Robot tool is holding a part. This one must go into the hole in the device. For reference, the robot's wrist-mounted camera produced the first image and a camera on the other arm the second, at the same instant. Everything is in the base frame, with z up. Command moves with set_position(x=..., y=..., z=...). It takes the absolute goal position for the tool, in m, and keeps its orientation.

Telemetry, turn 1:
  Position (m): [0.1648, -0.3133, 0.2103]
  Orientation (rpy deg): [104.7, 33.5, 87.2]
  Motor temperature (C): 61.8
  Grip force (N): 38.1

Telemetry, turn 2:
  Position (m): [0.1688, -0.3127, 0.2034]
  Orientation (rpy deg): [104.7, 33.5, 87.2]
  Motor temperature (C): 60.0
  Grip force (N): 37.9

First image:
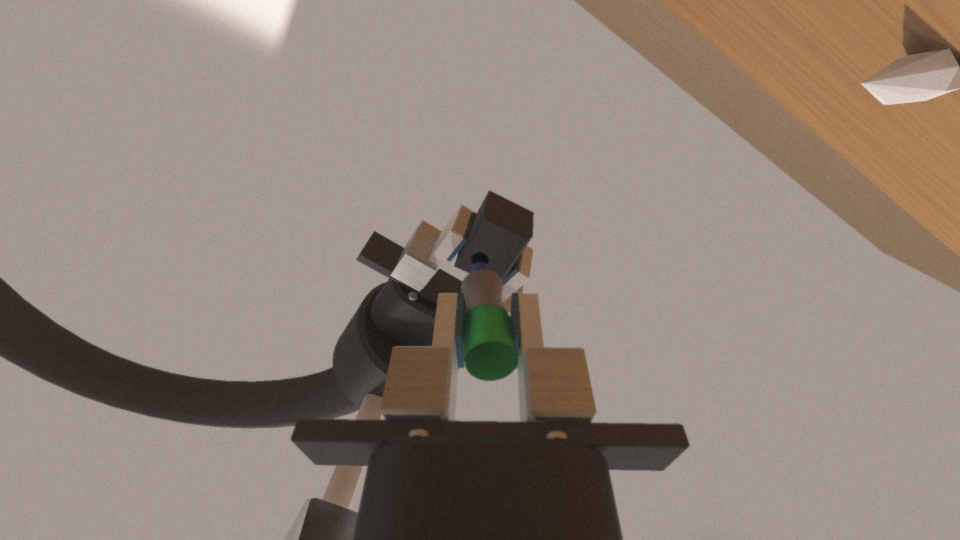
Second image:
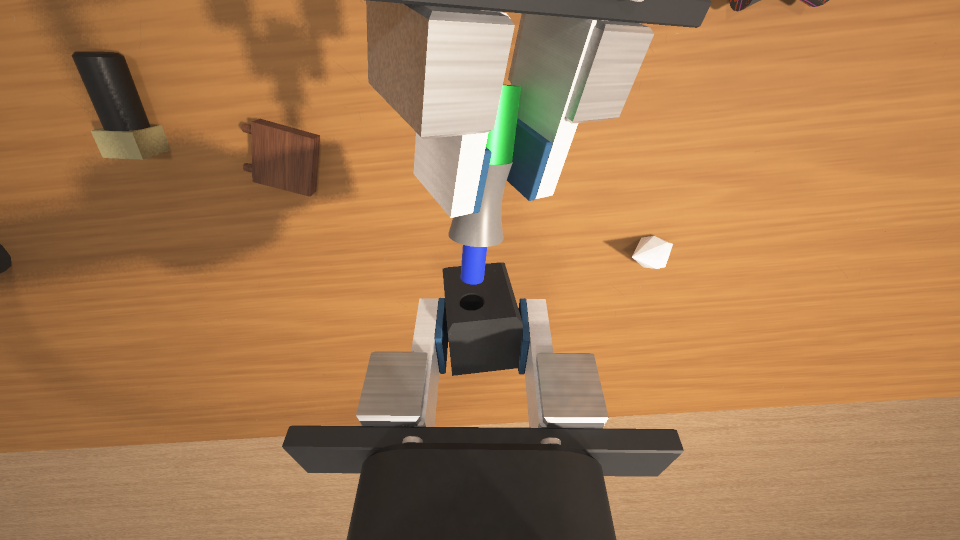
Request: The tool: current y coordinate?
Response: -0.3127
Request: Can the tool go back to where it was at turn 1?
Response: set_position(x=0.1648, y=-0.3133, z=0.2103)
